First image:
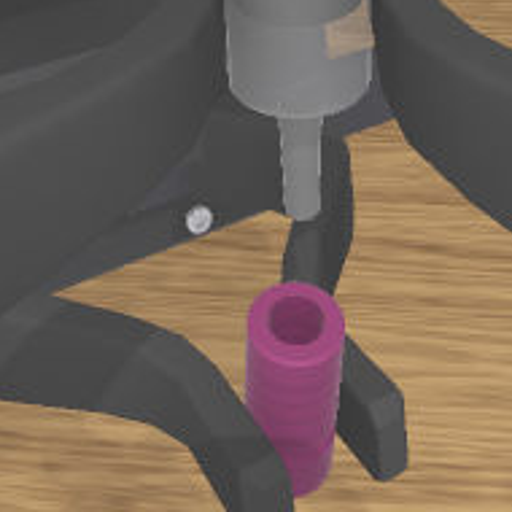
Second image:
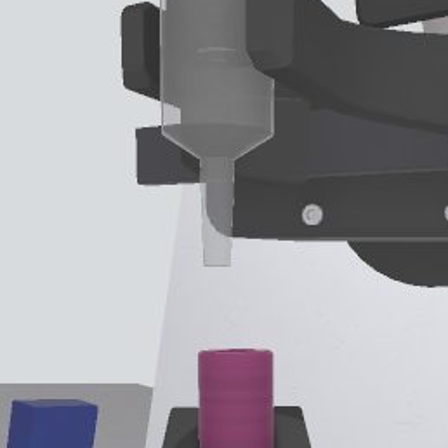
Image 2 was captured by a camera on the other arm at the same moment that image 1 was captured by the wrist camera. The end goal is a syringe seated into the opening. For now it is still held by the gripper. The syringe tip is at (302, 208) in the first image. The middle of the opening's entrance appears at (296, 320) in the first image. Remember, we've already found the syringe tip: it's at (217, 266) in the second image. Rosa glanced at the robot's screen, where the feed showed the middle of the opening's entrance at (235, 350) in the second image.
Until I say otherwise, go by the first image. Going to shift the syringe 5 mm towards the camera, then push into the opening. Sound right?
Not yet. Swing the syringe's rear end 4 degrees right and 4 degrees towards the camera, pivoting on its tip. Then make that move, and guide it straight in.
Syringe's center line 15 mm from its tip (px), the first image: (299, 88)
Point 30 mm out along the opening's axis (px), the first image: (310, 95)
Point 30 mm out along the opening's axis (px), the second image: (233, 129)
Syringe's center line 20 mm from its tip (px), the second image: (217, 104)
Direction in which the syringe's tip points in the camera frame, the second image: [-0.01, 0.98, 0.20]
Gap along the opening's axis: 11 mm
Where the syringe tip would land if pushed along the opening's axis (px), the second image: (218, 352)
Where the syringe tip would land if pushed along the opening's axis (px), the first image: (297, 285)

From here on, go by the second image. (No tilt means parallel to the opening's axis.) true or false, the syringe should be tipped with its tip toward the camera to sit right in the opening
true

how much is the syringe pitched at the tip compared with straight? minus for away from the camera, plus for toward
-6°
